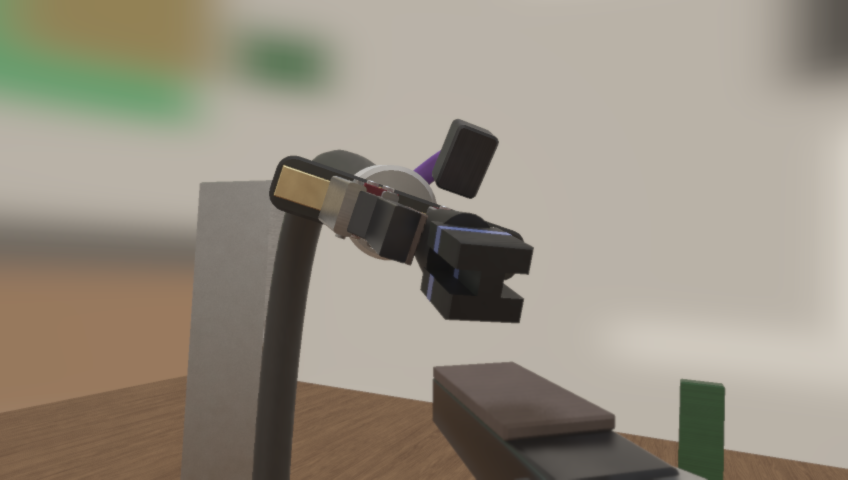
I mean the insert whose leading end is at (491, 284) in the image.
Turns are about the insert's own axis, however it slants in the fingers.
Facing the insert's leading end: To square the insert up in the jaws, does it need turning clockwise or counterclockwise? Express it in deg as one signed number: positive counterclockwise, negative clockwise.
-11.8
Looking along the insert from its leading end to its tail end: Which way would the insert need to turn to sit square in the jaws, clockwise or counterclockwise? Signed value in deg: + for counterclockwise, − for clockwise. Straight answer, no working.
-11.8
